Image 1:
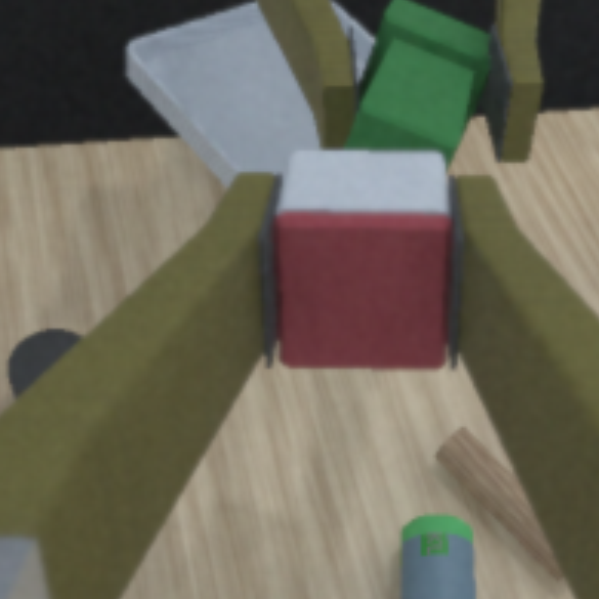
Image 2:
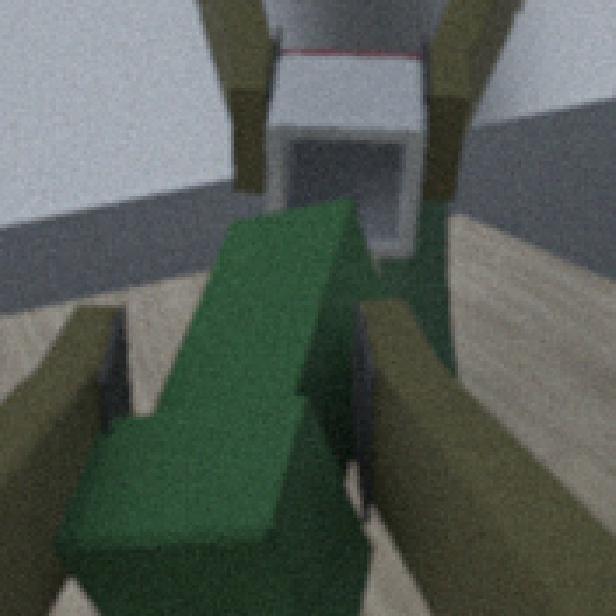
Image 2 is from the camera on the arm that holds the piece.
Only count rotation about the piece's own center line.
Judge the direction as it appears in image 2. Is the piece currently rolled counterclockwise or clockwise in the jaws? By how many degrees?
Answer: counterclockwise, 20°

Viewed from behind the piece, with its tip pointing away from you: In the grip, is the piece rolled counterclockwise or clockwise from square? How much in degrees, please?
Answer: counterclockwise, 20°

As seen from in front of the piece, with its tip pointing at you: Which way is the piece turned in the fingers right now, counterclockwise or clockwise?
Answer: clockwise
